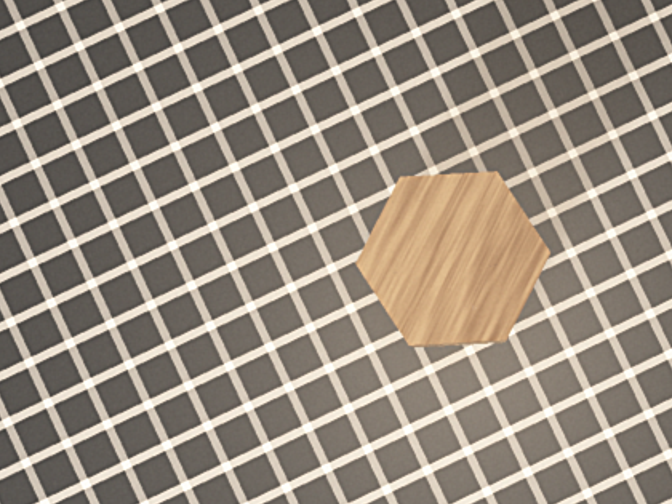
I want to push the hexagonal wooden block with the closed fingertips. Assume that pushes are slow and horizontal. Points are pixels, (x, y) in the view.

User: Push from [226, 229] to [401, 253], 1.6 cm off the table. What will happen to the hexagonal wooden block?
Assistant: It slides along with almost no turn.
